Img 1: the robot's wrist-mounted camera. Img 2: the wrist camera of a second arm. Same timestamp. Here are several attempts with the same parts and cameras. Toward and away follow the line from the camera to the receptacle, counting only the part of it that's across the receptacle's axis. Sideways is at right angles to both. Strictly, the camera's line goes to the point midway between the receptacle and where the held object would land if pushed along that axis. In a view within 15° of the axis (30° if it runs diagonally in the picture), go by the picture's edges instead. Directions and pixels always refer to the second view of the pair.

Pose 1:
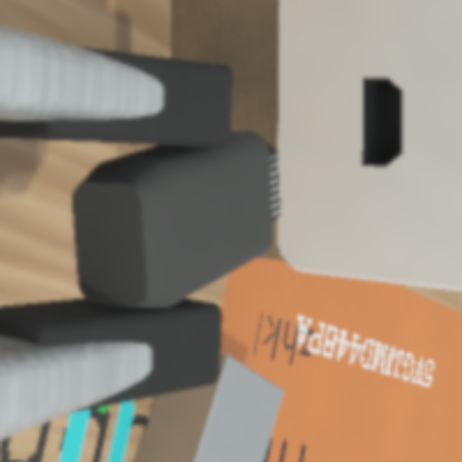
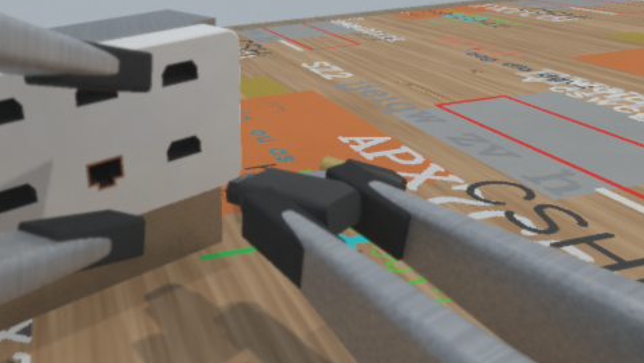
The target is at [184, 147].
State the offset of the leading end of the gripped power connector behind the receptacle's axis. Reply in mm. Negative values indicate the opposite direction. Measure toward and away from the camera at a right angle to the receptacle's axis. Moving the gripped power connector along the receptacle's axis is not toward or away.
13.4
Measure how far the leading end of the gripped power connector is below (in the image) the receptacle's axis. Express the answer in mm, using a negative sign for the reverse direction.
1.9
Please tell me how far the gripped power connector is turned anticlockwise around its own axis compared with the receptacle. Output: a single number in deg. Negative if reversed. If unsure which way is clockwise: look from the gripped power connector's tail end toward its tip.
0
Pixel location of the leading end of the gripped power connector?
[240, 186]

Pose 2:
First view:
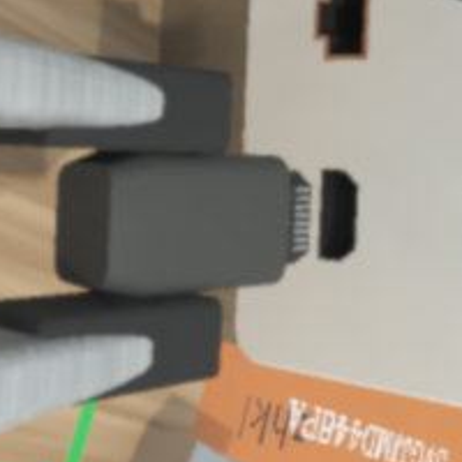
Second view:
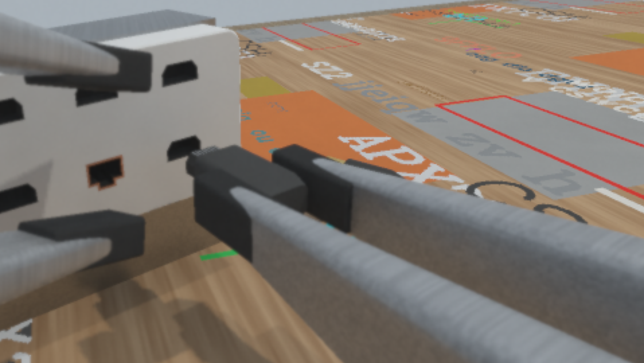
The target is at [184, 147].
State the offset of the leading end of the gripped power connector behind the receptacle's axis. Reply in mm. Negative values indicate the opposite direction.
0.0
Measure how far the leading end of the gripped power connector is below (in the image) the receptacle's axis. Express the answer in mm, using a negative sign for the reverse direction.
0.0
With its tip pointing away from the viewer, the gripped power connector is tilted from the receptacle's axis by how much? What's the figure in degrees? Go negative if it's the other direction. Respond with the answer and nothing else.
0
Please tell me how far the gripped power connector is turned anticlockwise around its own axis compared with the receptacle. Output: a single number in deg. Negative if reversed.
0
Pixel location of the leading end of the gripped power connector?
[202, 158]
